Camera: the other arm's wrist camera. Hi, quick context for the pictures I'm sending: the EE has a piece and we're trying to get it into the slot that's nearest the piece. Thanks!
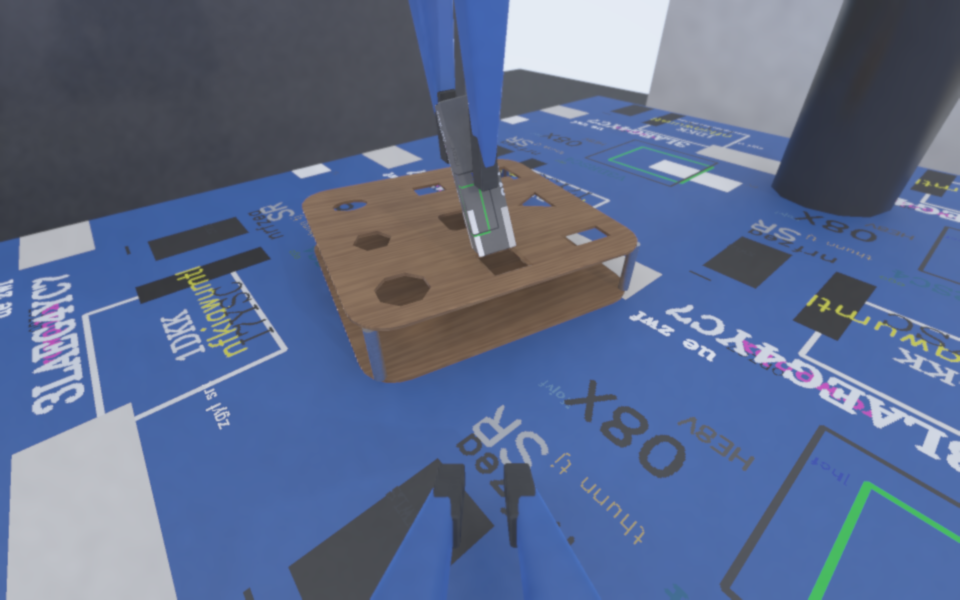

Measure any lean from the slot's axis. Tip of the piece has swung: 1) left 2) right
2
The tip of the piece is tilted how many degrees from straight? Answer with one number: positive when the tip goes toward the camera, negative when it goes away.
+14°
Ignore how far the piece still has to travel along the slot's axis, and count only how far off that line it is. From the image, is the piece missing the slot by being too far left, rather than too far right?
Yes
